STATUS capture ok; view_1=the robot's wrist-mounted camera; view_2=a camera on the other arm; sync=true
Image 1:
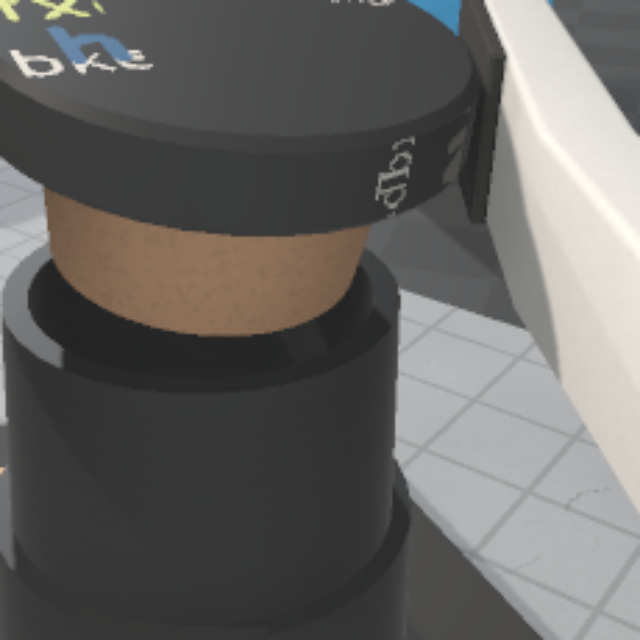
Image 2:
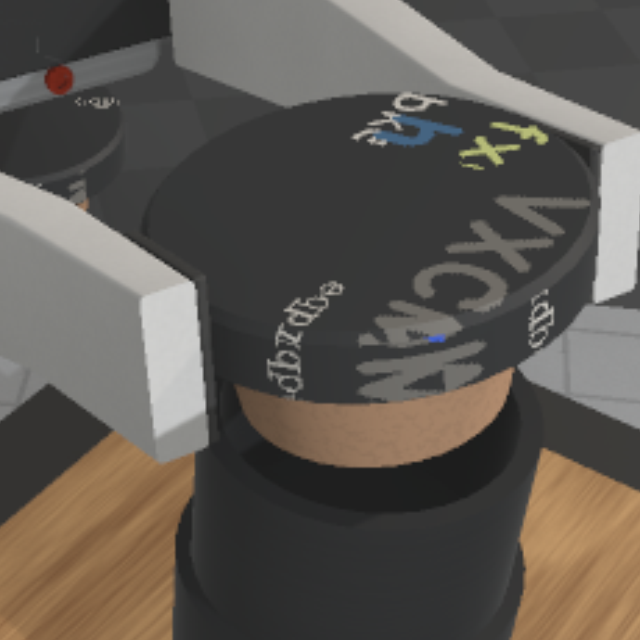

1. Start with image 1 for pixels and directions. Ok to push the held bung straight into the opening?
No. Swing the held bung's top 6° left and 6° away from the camera, pivoting on its lower end. Then push it straight in.
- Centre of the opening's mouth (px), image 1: x=200, y=286
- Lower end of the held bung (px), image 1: x=202, y=245
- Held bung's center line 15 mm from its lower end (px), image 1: x=218, y=110
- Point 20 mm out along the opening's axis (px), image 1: x=200, y=98
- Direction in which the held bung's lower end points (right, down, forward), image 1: [-0.10, 0.93, 0.36]
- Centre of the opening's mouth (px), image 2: x=369, y=408
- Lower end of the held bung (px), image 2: x=372, y=379
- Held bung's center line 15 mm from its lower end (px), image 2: x=367, y=270
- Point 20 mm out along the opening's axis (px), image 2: x=389, y=267
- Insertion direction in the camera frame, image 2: [0.00, 0.71, 0.71]
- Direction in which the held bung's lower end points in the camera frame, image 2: [0.15, 0.73, 0.67]
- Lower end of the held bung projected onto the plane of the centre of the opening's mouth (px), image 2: x=368, y=409
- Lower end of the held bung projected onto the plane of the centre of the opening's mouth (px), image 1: x=202, y=286
